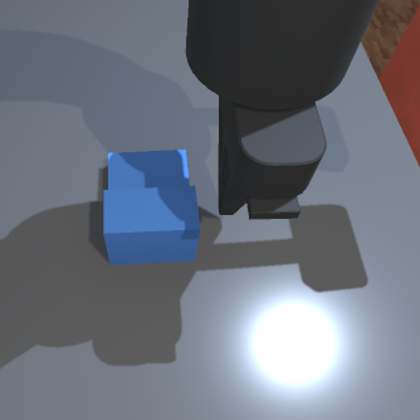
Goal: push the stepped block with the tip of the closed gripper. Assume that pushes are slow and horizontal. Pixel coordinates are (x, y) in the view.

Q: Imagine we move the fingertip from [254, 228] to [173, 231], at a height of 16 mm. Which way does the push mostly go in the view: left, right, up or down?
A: left

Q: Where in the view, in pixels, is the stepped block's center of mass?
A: [150, 210]

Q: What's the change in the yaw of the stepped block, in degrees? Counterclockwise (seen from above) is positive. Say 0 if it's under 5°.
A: -6
